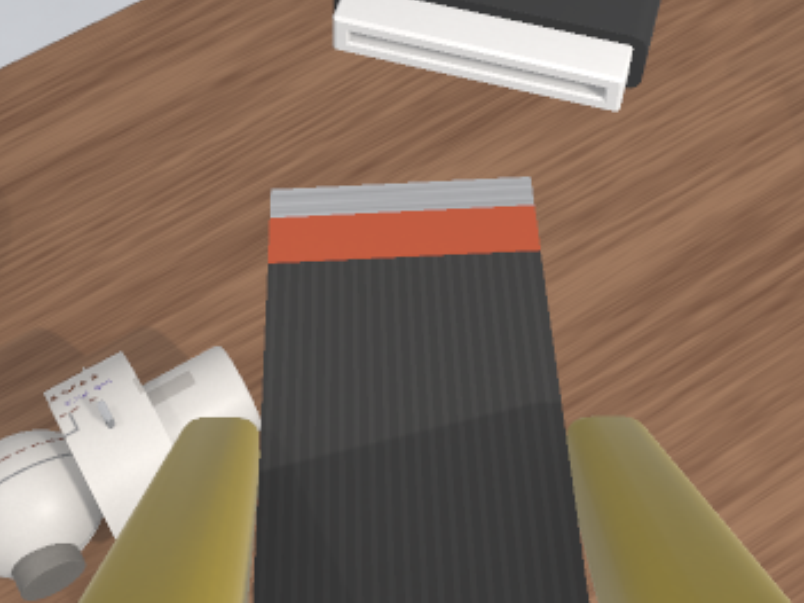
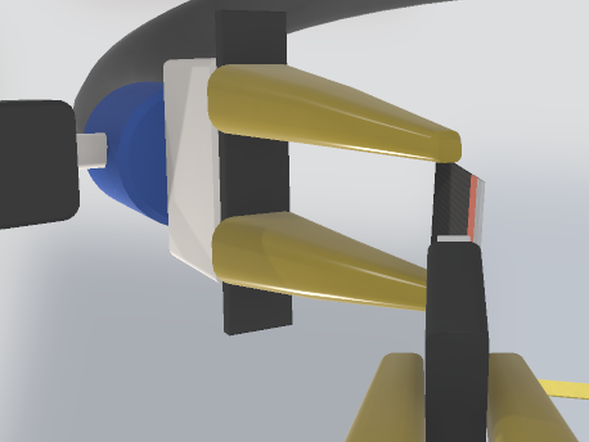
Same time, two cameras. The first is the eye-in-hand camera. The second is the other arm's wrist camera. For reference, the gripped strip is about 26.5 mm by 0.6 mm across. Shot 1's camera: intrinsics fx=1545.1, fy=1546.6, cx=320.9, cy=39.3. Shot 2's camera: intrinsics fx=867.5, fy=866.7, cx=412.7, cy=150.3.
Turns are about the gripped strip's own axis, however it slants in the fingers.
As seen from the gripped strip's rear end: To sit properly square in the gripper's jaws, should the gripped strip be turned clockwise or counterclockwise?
Clockwise

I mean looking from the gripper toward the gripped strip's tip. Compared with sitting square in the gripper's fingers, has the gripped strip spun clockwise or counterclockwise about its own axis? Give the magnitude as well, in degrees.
Counterclockwise, 4 deg

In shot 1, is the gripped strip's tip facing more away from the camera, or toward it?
Away

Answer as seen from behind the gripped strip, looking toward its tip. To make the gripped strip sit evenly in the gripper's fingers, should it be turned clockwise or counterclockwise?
Clockwise

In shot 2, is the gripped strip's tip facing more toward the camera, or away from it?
Toward

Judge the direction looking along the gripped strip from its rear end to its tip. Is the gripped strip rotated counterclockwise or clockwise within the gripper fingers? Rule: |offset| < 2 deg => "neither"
Counterclockwise
